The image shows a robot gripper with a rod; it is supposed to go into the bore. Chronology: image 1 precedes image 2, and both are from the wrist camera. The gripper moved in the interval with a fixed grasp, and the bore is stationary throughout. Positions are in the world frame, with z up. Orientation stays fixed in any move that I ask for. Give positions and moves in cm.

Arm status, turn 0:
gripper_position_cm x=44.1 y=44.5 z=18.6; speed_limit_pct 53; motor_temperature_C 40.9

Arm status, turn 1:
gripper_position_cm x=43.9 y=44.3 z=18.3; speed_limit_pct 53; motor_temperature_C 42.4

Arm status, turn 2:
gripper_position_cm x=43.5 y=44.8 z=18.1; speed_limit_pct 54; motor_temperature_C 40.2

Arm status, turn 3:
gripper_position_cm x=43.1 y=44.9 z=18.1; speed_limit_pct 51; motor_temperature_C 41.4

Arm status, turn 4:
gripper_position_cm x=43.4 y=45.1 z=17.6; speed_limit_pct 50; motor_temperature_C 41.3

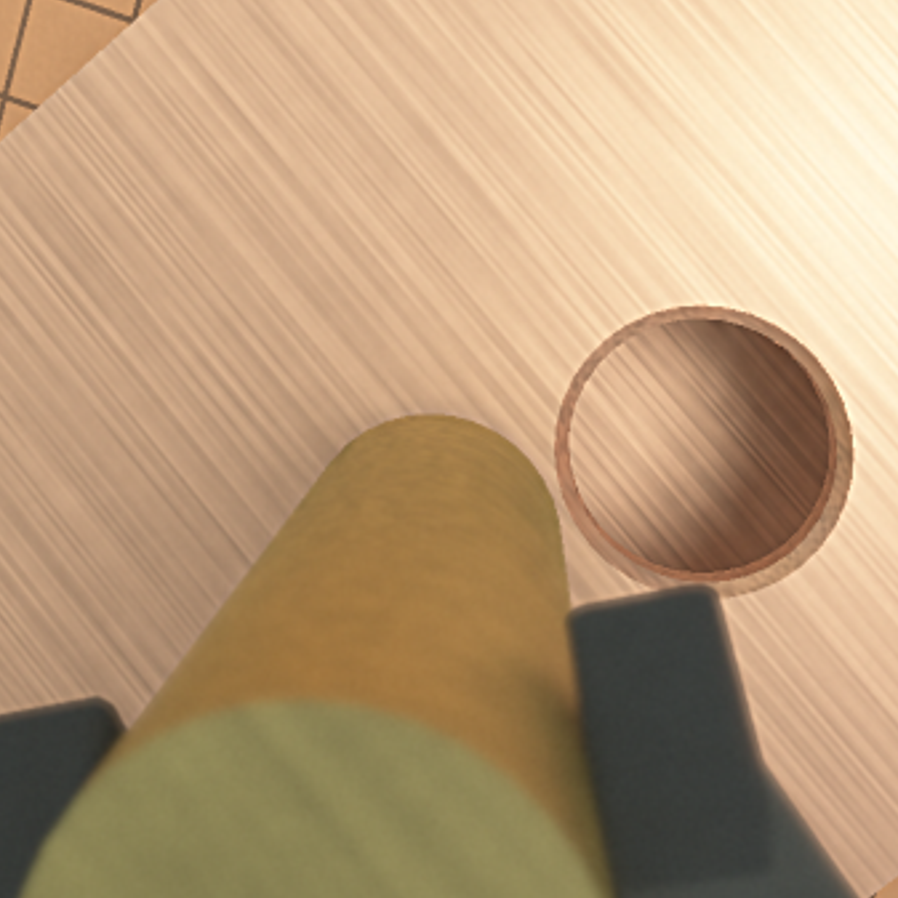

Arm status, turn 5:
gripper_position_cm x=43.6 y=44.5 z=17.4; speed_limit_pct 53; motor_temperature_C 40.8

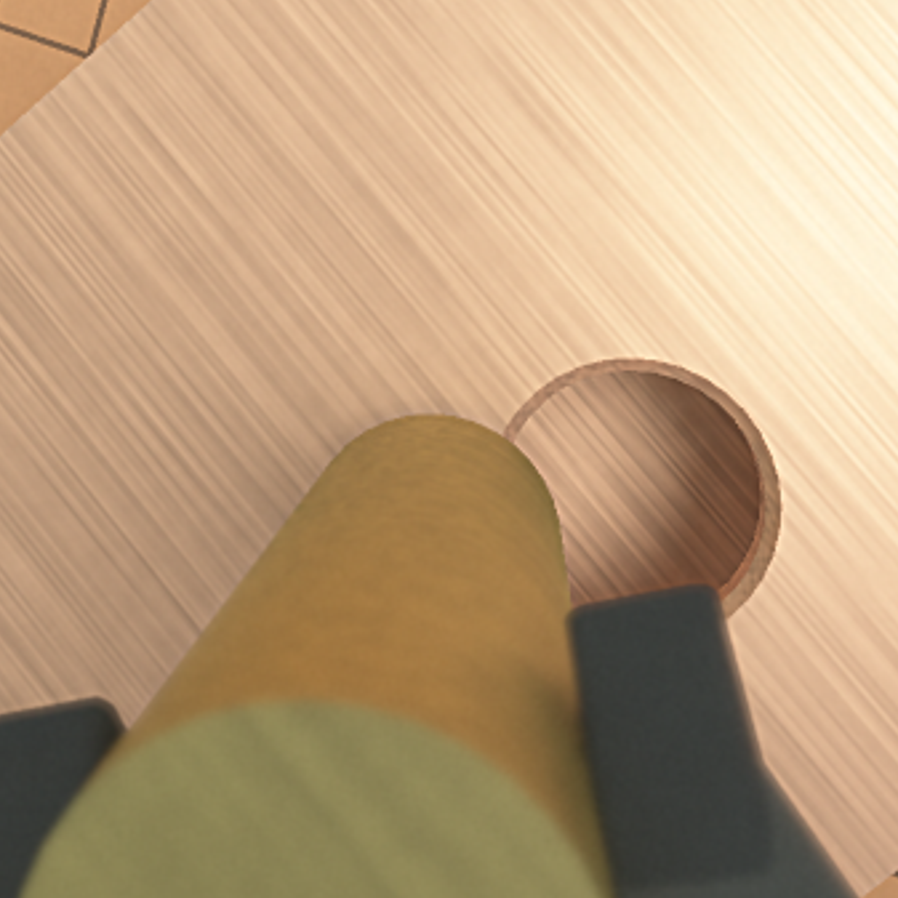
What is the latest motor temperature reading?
40.8 C
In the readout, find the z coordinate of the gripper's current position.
17.4 cm
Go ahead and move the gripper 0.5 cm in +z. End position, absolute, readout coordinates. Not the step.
x=43.6 y=44.5 z=17.9
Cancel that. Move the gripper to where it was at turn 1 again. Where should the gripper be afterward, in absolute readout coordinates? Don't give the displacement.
x=43.9 y=44.3 z=18.3
